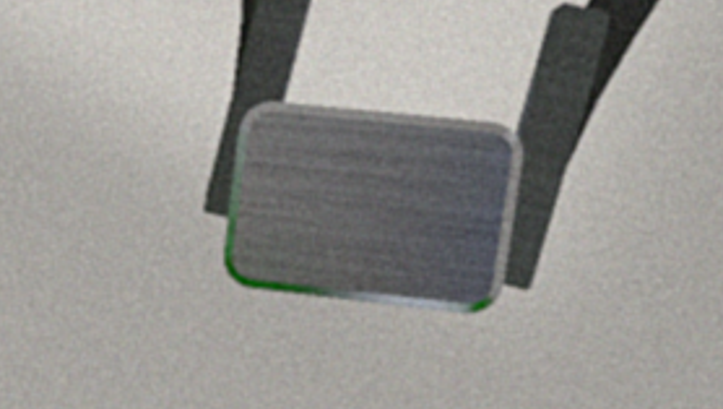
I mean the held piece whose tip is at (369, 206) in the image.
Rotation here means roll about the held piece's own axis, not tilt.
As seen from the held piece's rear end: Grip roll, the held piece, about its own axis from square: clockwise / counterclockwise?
Clockwise
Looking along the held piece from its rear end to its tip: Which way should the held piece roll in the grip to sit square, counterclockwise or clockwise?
Counterclockwise
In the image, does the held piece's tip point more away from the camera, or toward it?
Toward
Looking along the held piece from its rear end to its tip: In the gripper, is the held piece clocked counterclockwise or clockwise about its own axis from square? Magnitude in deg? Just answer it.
Clockwise, 7.4°
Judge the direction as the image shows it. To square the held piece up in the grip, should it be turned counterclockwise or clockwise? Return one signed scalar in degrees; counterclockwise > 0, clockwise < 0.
-7.4
